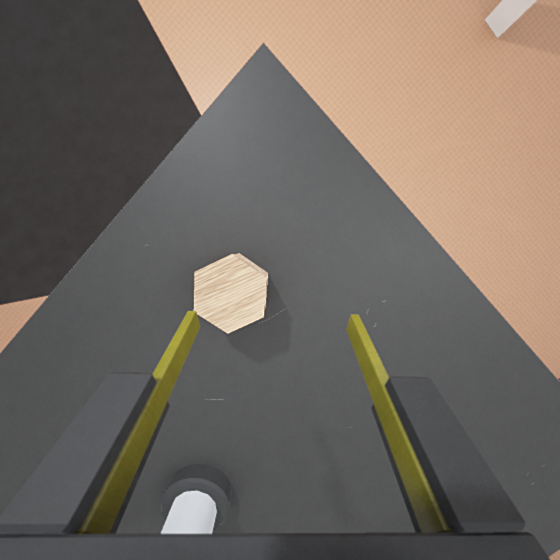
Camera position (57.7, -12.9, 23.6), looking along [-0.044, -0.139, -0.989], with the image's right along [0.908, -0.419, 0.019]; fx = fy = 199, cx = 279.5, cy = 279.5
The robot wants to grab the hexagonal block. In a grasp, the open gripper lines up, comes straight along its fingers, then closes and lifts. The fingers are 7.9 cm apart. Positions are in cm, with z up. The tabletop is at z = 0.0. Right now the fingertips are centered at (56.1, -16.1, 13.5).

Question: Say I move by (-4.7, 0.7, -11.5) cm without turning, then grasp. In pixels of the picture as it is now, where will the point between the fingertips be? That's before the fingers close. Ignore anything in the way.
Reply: (233, 295)

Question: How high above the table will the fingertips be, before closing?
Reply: 2.0 cm

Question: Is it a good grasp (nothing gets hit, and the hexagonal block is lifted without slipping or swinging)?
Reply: Yes.

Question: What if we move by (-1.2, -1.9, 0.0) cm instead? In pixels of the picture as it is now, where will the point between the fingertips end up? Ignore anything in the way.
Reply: (269, 358)

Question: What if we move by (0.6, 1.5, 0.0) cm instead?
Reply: (271, 290)
